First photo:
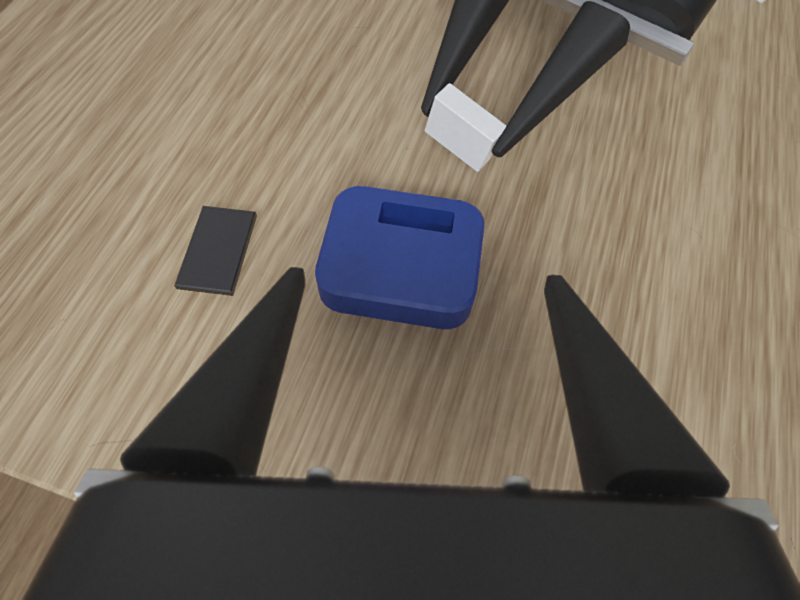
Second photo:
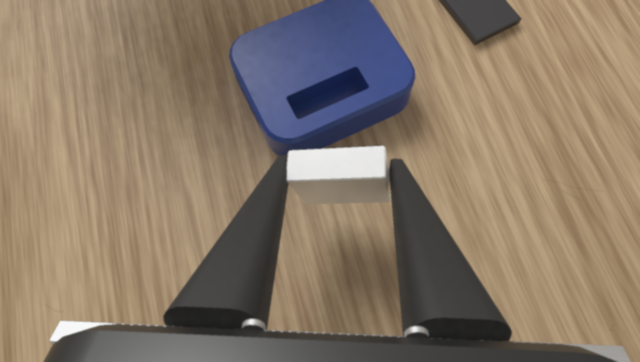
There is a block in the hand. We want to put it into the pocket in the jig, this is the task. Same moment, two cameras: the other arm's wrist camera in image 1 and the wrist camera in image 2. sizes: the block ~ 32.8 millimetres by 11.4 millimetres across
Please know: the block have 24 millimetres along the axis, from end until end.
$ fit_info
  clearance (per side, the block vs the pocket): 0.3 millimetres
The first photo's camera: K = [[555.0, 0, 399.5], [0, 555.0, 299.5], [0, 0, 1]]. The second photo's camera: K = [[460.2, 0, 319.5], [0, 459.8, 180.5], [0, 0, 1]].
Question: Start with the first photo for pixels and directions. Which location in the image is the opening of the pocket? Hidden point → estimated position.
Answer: (416, 217)
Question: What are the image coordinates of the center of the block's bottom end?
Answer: (457, 144)
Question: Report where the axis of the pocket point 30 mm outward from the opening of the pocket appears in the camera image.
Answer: (420, 172)
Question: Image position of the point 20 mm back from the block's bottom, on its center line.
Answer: (468, 117)
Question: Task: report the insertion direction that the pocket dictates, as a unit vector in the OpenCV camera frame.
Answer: [-0.03, 0.47, 0.88]
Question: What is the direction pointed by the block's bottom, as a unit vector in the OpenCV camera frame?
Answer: [-0.16, 0.34, 0.93]
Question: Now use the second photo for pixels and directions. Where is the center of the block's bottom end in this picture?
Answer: (346, 189)
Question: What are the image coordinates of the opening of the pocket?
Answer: (327, 92)
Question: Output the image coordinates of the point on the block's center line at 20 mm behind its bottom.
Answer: (337, 168)
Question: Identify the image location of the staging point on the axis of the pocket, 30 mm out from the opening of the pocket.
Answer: (326, 48)
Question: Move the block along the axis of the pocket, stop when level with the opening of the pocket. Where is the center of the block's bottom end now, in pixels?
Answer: (346, 192)
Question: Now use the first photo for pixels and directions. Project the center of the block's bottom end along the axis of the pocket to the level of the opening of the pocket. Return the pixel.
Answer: (456, 150)
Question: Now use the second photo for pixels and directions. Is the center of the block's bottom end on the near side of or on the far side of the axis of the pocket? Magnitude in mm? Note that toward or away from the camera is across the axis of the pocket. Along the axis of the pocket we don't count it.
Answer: near side, 43.9 mm
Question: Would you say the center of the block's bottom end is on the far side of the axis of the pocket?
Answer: no
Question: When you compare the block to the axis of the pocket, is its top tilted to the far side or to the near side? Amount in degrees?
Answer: far side, 2 deg
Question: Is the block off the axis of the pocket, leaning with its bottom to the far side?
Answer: no
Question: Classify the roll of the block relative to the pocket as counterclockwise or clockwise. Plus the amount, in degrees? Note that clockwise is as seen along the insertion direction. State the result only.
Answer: clockwise, 28 deg
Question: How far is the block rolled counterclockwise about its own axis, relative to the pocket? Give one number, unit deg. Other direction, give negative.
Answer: -28
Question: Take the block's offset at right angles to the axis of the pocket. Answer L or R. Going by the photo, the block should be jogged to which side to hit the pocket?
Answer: L
